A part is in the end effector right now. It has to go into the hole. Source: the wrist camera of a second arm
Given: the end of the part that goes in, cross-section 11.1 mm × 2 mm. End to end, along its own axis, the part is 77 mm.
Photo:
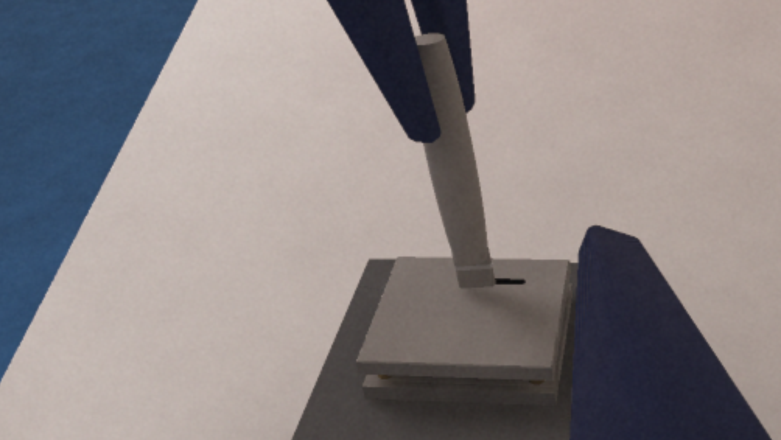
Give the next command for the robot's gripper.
Swing the part's back end 3° right and 6° towards the camera, pivoting on its bottom. Turn it 2° clockwise, as seen from its back end. Shift the part 8.6 mm right and 2.5 mm away from the camera. Then push it straight in.
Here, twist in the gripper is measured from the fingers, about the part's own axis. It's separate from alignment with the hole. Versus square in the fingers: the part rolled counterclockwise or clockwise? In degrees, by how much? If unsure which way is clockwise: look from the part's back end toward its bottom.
25° counterclockwise
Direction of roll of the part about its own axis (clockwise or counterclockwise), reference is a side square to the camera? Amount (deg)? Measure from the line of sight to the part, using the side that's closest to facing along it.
16° clockwise
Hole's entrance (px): [506, 281]
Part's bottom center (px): [477, 285]
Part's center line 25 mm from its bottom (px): [462, 213]
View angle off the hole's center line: 50°
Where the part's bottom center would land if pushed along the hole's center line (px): [478, 290]
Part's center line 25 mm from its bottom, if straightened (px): [467, 217]
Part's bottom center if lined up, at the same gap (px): [505, 276]
